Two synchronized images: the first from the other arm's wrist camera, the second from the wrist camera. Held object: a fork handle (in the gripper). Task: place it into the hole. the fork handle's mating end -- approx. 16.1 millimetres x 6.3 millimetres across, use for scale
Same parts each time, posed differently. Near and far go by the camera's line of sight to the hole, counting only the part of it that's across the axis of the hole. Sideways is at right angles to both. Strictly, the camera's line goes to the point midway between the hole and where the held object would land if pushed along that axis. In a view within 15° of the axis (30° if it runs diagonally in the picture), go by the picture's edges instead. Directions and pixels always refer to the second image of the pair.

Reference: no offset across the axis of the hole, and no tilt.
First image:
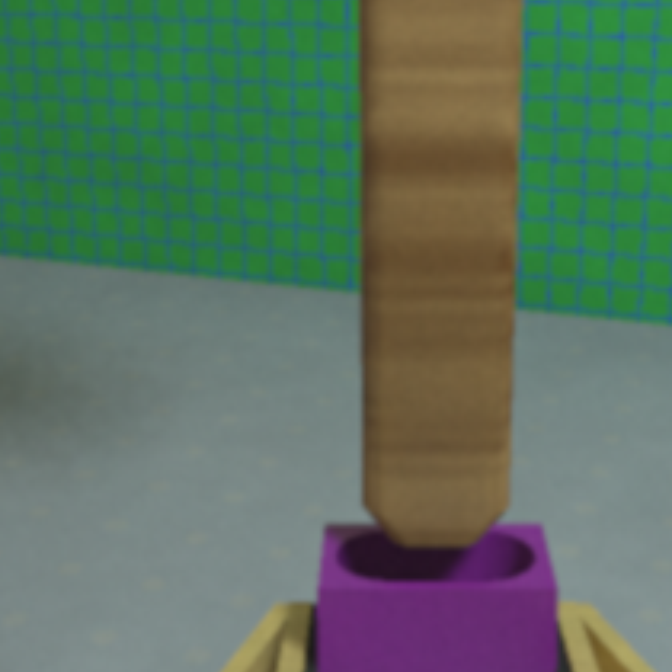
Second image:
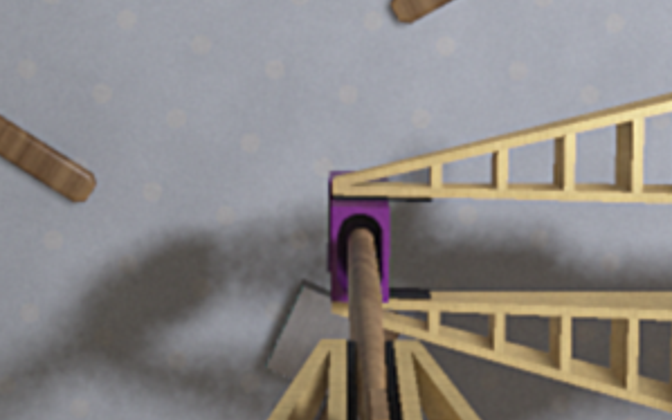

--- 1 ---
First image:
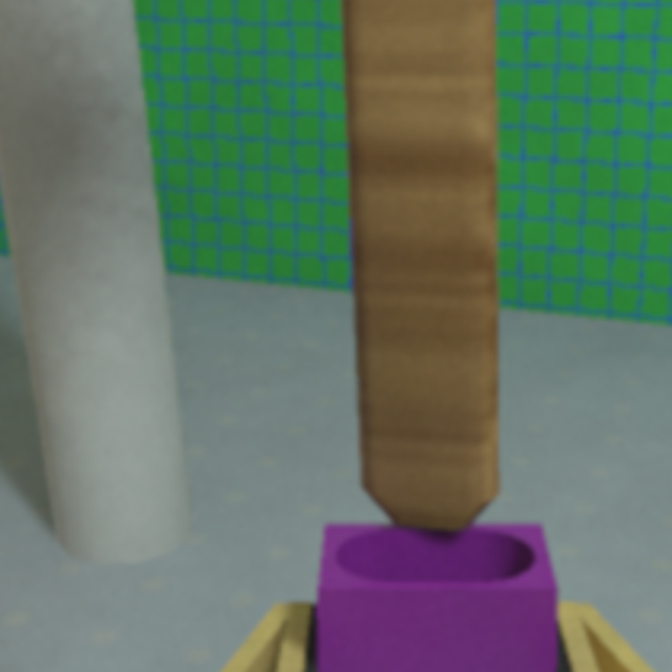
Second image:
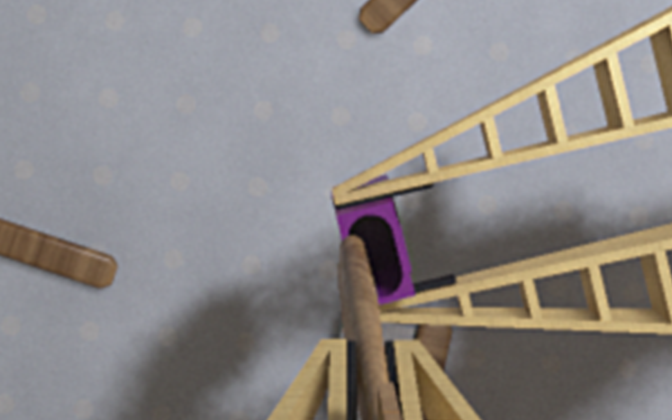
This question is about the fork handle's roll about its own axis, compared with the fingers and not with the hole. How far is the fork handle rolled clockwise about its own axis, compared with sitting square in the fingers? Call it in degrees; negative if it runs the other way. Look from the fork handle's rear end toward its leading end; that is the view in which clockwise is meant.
0
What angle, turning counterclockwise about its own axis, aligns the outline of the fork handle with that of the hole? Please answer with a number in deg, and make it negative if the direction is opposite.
14
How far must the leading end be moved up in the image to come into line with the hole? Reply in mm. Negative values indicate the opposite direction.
1.9
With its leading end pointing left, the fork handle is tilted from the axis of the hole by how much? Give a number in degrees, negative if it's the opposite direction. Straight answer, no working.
2
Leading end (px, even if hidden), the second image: [350, 263]
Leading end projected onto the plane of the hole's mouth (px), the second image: [350, 263]

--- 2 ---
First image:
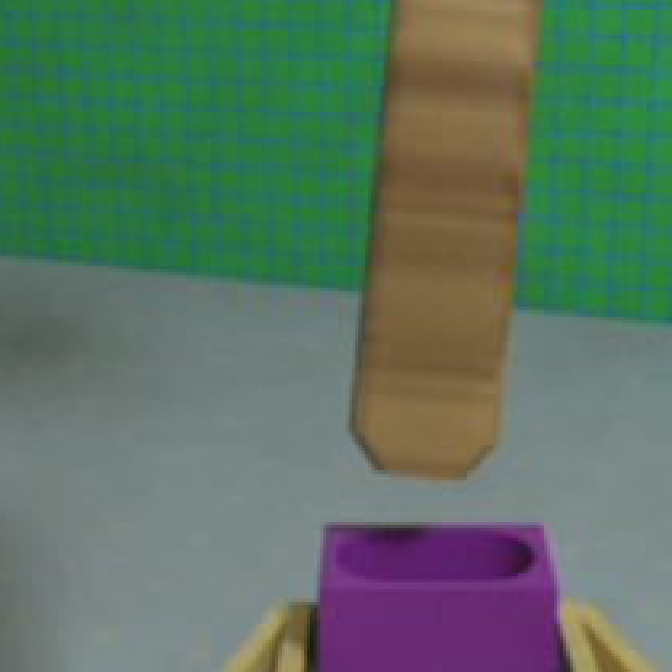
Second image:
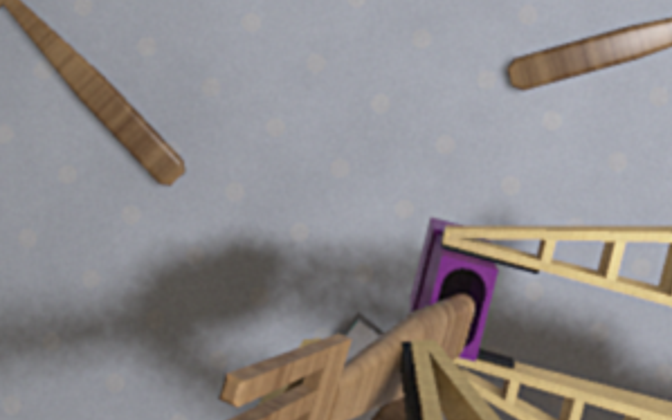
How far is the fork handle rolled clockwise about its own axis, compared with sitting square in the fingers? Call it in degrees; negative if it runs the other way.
17
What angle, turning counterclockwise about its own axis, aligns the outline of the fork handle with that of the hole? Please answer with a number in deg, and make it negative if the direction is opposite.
2
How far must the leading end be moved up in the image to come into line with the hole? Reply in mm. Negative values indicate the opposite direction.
1.8
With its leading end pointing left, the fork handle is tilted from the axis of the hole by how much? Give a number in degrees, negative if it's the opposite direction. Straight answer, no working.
-12
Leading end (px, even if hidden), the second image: [458, 324]
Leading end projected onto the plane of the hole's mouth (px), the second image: [456, 315]

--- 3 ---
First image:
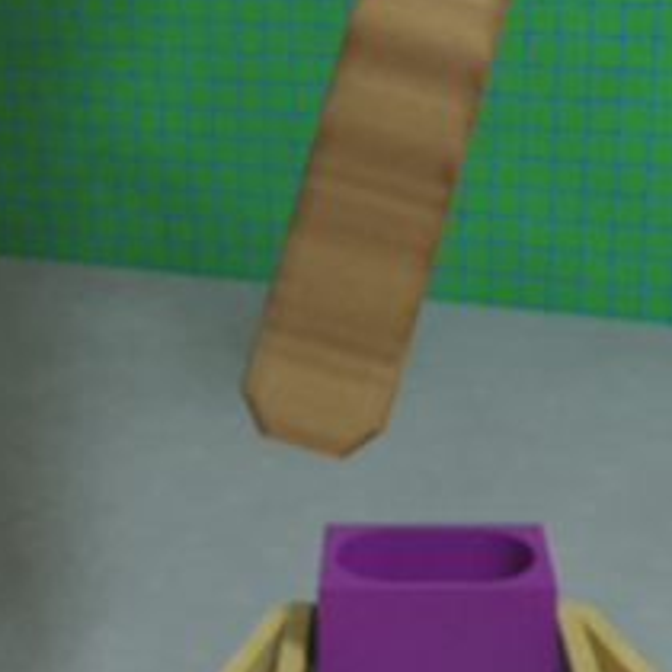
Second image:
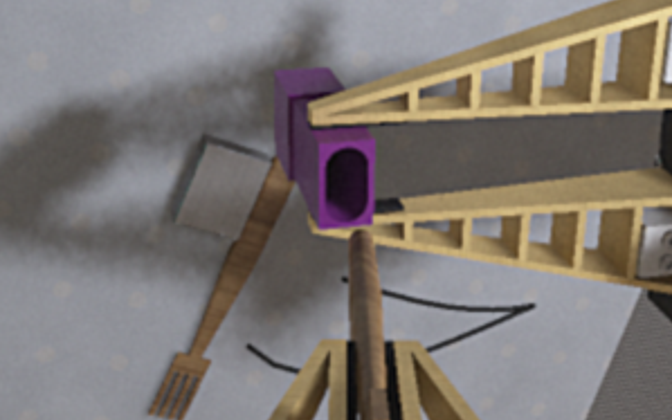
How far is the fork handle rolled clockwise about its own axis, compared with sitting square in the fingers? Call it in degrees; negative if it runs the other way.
0
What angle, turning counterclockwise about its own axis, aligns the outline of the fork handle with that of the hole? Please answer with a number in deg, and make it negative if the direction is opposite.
2
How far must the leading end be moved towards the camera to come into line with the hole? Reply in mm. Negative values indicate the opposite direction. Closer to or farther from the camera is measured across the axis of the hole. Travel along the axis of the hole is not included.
13.0
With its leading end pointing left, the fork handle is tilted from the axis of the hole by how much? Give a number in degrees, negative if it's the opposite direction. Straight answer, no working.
-5
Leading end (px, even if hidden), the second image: [360, 256]
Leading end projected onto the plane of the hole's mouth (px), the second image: [348, 233]

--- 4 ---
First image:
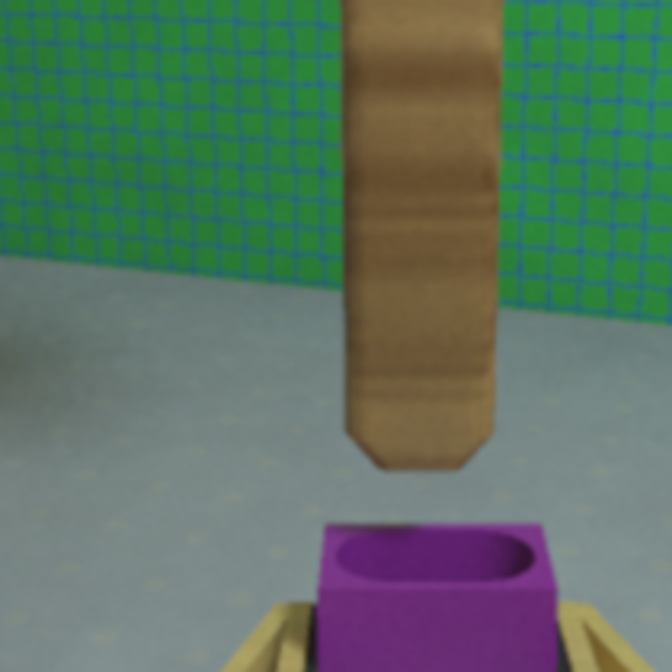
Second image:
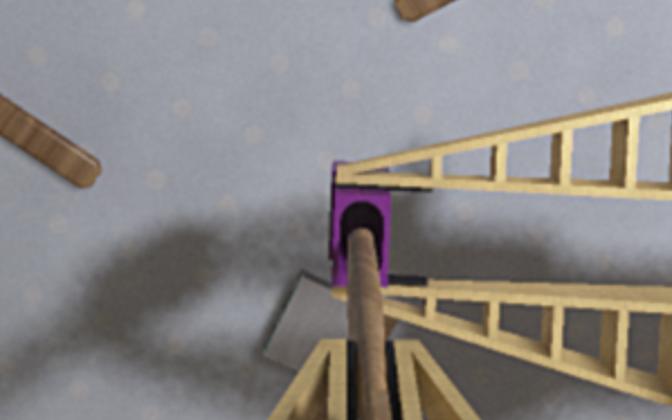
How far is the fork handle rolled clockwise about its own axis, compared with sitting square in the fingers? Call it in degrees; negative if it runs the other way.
2
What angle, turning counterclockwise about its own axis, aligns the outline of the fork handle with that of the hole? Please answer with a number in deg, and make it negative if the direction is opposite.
0
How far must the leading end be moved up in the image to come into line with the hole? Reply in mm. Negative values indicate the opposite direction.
1.8
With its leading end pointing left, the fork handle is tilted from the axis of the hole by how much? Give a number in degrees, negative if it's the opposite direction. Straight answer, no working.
0
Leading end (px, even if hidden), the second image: [359, 256]
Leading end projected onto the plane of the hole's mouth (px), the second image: [359, 247]

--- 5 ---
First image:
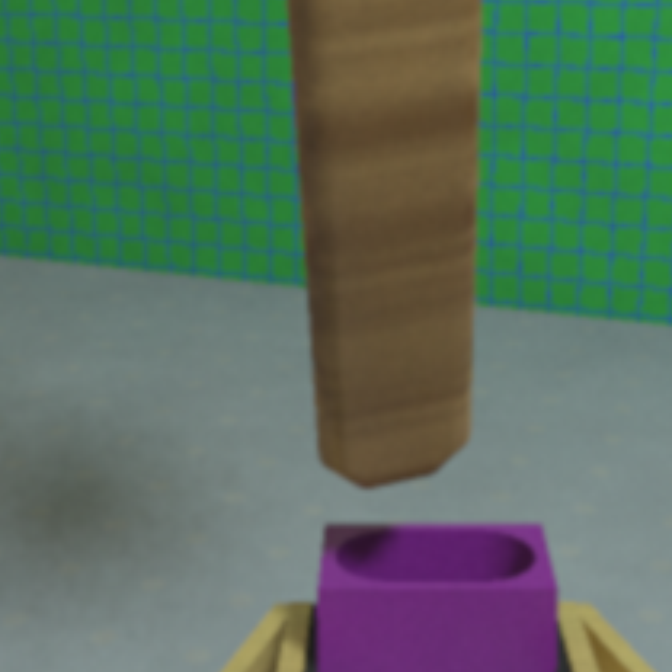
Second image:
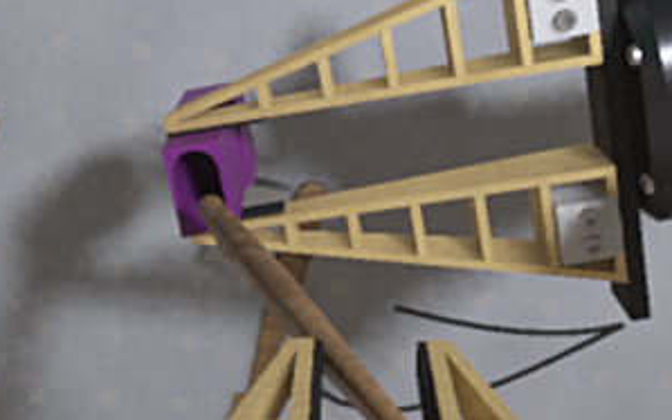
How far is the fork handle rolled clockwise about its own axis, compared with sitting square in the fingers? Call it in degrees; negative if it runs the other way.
-28
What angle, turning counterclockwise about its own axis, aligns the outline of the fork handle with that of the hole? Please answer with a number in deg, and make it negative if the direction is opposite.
-16
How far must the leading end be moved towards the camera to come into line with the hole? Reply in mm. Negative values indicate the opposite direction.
1.7
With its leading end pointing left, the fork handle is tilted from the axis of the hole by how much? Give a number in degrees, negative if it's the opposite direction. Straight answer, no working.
19
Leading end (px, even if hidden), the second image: [215, 218]
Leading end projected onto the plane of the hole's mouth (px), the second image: [220, 201]
